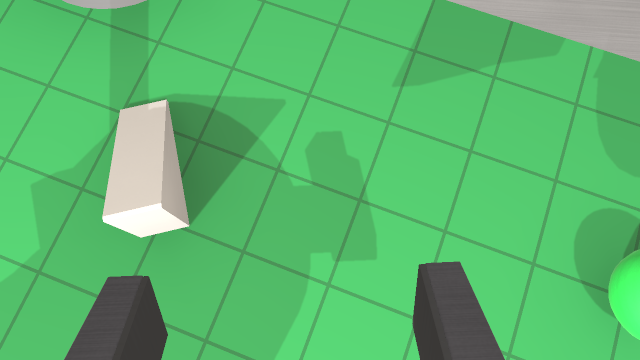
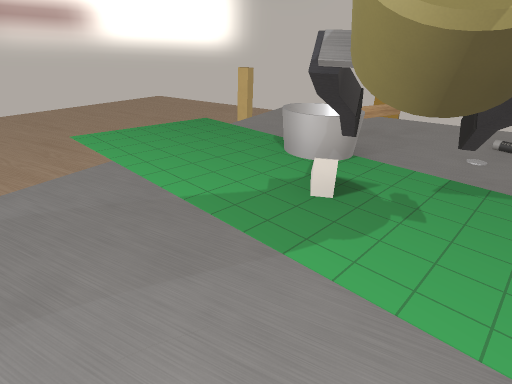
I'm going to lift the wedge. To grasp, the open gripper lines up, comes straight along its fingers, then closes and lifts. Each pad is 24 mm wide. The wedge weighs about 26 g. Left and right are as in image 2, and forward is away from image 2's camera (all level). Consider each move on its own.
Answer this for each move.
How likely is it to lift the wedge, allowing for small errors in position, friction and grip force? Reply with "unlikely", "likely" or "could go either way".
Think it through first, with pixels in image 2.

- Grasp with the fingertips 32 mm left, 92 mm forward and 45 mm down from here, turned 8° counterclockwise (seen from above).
Open fingertips: [297, 147] and [363, 153]
Their height above the table: 37 mm
Way in: clear.
Between the pads: nothing. They close 6 mm to the side of it.
Answer: unlikely

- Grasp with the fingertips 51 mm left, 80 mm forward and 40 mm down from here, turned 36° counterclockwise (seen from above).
Open fingertips: [283, 149] and [344, 146]
Their height above the table: 42 mm
Way in: clear.
Between the pads: nothing. They close 3 mm to the side of it.
Answer: unlikely
